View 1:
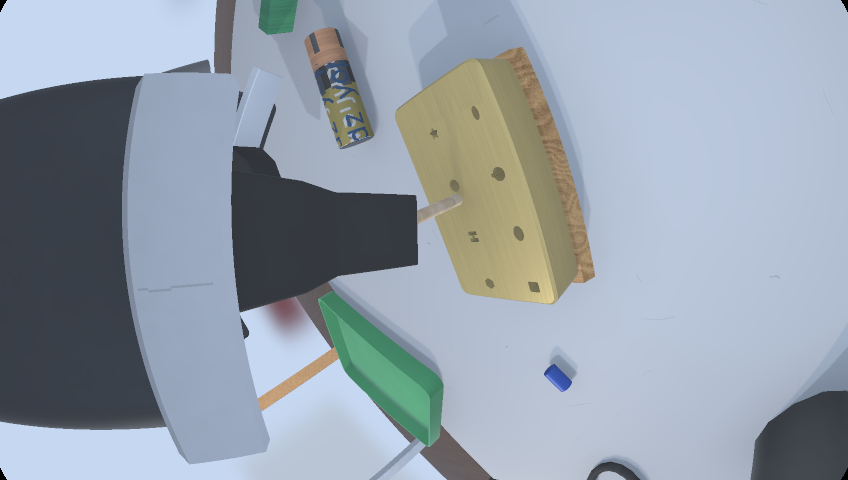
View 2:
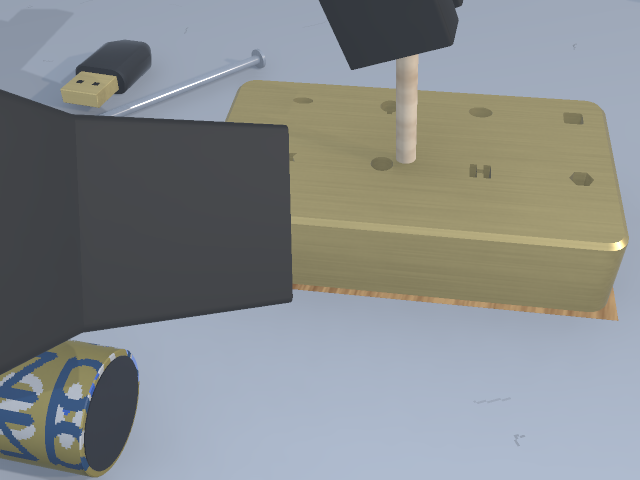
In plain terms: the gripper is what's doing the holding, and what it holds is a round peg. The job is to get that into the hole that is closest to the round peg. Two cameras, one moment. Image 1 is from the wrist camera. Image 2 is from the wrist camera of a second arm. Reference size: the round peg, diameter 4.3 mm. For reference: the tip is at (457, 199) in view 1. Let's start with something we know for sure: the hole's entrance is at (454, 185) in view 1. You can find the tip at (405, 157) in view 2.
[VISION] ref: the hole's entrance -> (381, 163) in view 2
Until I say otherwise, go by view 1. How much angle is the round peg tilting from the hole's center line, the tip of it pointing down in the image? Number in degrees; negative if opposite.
2

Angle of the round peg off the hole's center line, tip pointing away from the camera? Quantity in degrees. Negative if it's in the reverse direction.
3
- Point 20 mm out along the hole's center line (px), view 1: (414, 204)
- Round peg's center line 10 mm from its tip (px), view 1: (439, 207)
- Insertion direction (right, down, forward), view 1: [0.73, -0.42, 0.53]
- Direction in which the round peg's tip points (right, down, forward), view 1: [0.73, -0.38, 0.57]
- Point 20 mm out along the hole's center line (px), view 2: (385, 83)
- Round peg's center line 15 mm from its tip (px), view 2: (406, 96)
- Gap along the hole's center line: 1.5 mm
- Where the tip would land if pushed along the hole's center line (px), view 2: (405, 163)
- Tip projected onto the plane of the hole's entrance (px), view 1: (460, 197)

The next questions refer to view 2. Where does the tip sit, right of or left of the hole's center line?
Right
